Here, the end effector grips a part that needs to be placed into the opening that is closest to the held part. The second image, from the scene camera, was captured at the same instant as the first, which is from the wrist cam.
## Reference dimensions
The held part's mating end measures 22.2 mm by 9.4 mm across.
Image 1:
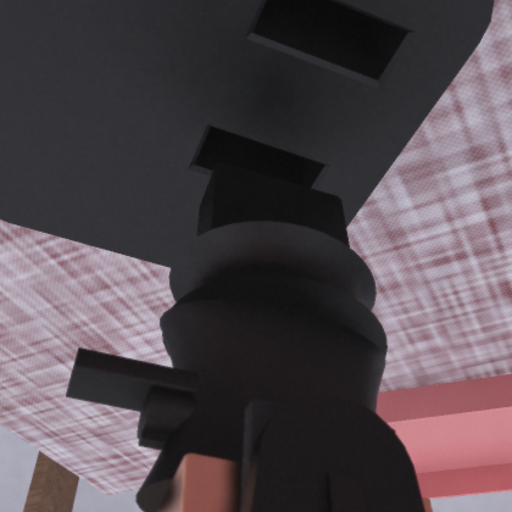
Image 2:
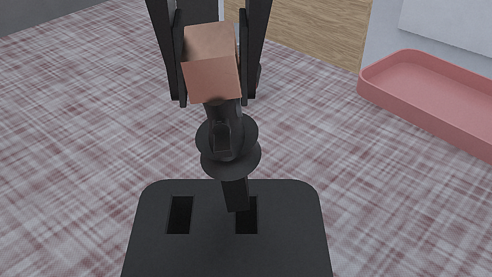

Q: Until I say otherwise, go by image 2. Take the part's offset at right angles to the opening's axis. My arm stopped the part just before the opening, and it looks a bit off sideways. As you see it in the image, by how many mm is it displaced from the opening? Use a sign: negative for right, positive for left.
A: +3.5 mm
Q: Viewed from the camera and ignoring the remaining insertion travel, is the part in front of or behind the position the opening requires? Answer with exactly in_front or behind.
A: behind
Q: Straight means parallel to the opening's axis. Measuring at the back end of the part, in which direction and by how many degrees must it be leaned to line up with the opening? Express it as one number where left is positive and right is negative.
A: -7.5°
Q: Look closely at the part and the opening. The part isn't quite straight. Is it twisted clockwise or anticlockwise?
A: anticlockwise
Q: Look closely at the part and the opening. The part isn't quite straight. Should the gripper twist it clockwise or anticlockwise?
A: clockwise
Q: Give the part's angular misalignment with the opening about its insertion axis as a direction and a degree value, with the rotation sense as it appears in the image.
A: anticlockwise 2.5 deg
